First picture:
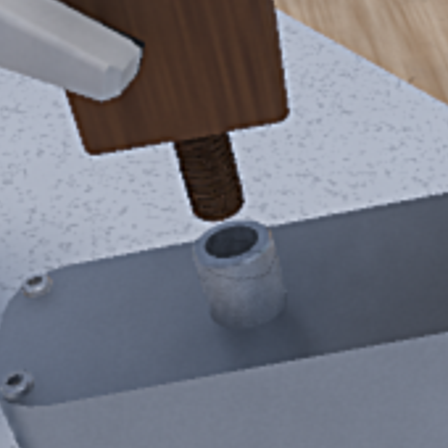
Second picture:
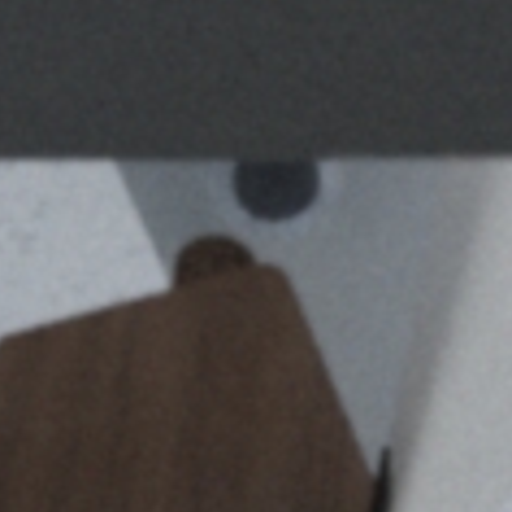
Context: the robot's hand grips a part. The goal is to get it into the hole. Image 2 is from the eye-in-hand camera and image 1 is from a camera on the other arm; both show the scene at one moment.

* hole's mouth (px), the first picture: [231, 241]
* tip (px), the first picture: [218, 205]
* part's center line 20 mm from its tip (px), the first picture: [188, 92]
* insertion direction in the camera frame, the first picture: [0.19, 0.78, 0.59]
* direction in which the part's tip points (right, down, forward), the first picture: [0.16, 0.69, 0.71]
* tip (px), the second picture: [217, 268]
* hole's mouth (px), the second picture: [276, 181]
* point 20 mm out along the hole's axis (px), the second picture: [286, 295]
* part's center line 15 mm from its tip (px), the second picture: [198, 370]
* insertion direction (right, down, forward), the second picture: [0.00, -0.69, 0.73]
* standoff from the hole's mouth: 11 mm
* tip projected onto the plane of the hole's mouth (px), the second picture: [214, 208]
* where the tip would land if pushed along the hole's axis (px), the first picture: [234, 265]

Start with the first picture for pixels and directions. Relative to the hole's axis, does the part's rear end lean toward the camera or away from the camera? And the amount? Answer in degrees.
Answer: toward, 9°

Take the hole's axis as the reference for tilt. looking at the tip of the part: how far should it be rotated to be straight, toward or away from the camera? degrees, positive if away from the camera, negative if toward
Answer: -9°

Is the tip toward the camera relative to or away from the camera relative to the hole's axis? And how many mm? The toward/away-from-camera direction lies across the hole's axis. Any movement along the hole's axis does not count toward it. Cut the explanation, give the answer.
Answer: toward, 6 mm

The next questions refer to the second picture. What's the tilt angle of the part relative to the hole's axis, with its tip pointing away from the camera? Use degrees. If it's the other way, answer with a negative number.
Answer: -4
